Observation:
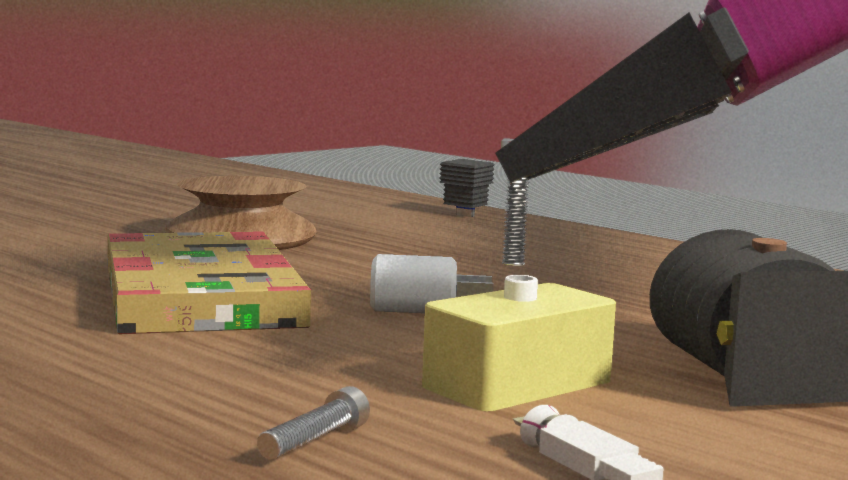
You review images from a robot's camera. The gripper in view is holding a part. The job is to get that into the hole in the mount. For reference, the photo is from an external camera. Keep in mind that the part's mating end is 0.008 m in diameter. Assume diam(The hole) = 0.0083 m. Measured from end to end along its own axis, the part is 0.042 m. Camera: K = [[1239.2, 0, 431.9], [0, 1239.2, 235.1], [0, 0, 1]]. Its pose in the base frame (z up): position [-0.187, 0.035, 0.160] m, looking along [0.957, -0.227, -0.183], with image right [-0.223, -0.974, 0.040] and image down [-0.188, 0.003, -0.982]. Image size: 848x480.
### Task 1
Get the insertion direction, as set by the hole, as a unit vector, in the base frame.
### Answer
[0.00, 0.00, -1.00]

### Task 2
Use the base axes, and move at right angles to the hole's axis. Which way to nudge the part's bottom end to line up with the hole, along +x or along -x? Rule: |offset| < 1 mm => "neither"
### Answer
+x

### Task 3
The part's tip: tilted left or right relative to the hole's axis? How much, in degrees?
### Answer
0°

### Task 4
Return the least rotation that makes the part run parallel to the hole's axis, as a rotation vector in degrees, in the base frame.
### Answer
[-2, -6, 0]

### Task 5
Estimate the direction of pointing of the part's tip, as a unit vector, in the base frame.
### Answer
[-0.10, 0.03, -0.99]

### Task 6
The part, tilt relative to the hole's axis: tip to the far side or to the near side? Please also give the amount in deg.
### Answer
near side, 6°

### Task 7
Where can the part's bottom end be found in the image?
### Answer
(513, 264)

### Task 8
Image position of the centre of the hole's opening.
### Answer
(521, 278)

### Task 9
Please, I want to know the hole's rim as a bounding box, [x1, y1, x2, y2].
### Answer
[509, 275, 533, 280]

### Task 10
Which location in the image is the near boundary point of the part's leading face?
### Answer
(513, 265)

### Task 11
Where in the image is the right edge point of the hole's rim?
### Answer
(533, 278)

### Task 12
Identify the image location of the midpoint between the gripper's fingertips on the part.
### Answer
(505, 169)

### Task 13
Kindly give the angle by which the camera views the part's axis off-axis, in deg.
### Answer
84°

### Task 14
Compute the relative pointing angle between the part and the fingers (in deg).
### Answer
60°

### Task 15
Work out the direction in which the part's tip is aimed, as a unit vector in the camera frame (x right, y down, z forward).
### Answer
[-0.05, 1.00, 0.08]

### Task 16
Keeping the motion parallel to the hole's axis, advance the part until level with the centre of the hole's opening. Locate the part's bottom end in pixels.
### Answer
(512, 279)

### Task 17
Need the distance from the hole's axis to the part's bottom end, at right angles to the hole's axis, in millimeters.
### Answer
4.0 mm
